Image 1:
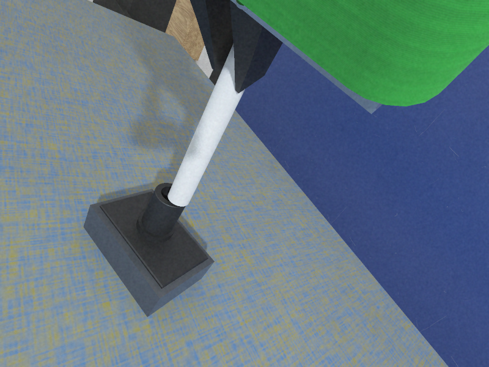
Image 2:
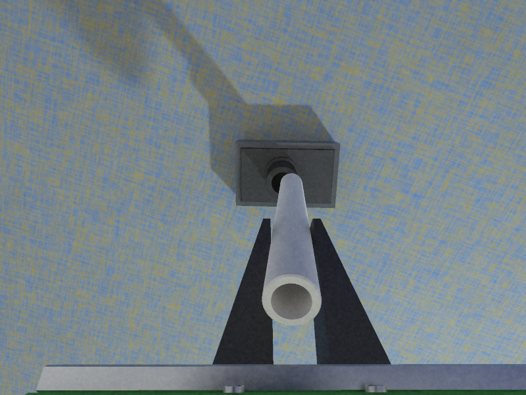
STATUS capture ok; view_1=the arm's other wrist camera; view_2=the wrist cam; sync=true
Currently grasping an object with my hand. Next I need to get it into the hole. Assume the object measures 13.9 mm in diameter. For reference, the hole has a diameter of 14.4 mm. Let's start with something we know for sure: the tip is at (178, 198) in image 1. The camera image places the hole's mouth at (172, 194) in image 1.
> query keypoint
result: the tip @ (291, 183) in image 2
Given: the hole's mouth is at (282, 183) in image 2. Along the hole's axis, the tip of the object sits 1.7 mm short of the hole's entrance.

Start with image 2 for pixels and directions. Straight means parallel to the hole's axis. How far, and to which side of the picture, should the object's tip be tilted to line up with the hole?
3° to the left

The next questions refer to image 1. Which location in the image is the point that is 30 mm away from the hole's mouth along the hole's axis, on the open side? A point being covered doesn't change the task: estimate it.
(190, 158)

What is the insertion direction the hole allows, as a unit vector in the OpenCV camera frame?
[-0.49, 0.71, 0.50]

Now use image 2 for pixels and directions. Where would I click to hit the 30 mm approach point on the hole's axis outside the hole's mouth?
(284, 195)

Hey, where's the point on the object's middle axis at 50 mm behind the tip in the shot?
(291, 206)

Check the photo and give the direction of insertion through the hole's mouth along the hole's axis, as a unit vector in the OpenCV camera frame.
[0.04, -0.26, 0.96]

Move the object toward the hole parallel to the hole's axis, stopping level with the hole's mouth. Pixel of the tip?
(291, 183)

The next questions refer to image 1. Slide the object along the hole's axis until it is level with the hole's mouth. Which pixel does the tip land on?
(177, 200)
